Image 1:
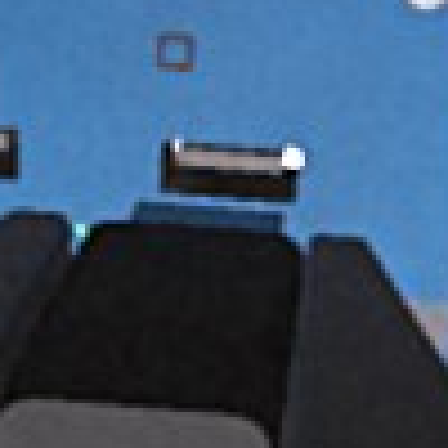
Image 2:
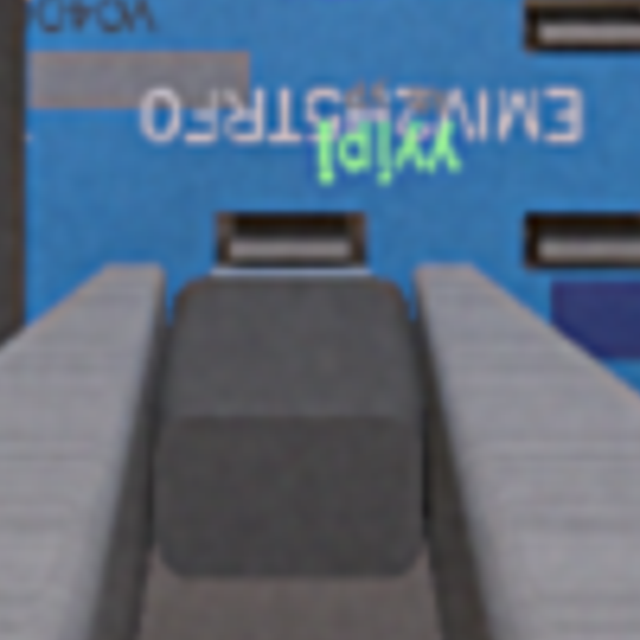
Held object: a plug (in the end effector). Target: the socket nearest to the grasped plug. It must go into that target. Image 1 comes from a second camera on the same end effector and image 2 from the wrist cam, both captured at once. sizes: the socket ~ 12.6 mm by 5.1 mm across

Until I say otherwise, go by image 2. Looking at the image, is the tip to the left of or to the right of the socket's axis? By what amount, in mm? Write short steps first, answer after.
Tip at (290, 299), socket at (290, 242)
Gap along the axis ≈ 16.2 mm
Pushed straight in, it lands at (290, 245)
Its miss has a component of 0.0 px right
Scale that way ≈ 12.29 px/mm
Offset = 0.0 / 12.29 = 0.0 mm
Final answer: 0.0 mm
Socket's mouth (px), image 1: (228, 172)
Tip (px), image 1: (209, 231)
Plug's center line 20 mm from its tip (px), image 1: (178, 331)
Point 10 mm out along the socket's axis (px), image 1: (217, 209)
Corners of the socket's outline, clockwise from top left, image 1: (160, 140), (300, 151), (296, 205), (157, 193)
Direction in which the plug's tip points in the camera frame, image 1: [0.03, -0.23, 0.97]
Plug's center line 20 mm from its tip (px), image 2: (289, 382)
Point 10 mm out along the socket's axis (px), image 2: (290, 274)
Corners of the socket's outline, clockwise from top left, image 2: (212, 210), (367, 210), (367, 273), (212, 273)
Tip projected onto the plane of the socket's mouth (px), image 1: (229, 170)
